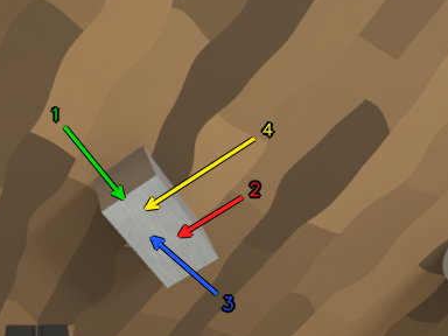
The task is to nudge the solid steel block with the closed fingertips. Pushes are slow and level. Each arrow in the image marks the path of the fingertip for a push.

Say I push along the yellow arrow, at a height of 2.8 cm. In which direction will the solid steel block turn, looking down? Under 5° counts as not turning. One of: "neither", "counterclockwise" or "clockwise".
counterclockwise

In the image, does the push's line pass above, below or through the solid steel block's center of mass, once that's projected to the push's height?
Above it

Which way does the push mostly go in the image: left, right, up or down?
left

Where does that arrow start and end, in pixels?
From (253, 138) to (147, 207)
